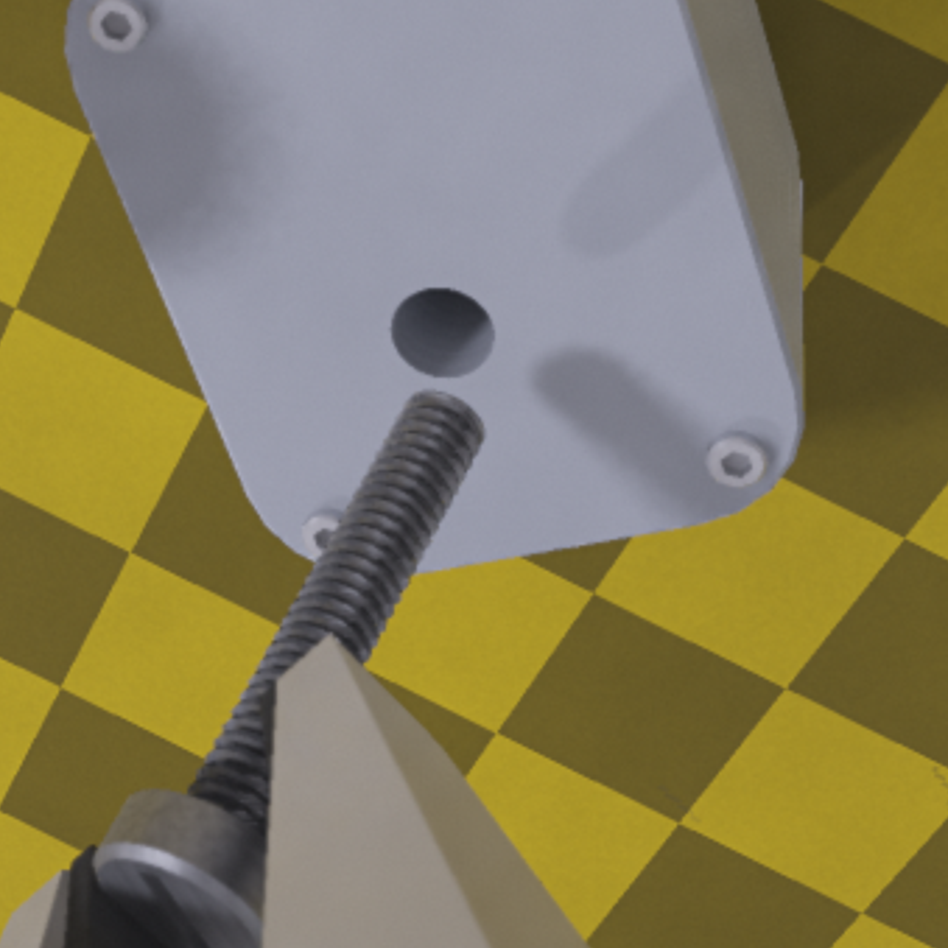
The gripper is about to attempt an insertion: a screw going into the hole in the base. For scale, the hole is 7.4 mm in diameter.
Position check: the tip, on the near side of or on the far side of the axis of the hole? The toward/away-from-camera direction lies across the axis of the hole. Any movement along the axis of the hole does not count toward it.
Far side
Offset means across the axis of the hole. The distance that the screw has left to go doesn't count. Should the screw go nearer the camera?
Yes
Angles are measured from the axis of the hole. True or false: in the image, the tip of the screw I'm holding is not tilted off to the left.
True
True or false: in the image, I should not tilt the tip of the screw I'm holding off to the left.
False
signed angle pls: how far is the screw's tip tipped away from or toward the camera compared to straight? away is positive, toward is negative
-20°
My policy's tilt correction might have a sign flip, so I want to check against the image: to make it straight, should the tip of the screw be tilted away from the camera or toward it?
The tip should be tilted away from the camera.
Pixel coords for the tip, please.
(446, 418)
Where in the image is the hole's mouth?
(442, 333)
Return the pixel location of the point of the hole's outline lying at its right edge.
(493, 346)
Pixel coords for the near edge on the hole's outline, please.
(453, 289)
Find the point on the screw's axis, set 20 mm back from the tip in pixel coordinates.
(322, 647)
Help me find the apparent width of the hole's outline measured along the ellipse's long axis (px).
105
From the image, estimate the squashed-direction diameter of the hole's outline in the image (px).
89
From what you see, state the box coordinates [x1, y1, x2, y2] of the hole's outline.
[390, 287, 494, 377]
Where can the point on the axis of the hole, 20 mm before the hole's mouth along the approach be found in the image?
(399, 489)
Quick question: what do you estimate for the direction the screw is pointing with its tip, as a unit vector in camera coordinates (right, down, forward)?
[0.45, -0.67, 0.58]
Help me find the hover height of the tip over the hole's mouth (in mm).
9.7
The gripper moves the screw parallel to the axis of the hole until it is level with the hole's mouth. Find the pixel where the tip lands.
(464, 347)
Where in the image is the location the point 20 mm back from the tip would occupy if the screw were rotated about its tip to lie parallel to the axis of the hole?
(401, 596)
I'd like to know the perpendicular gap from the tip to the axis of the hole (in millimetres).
1.9
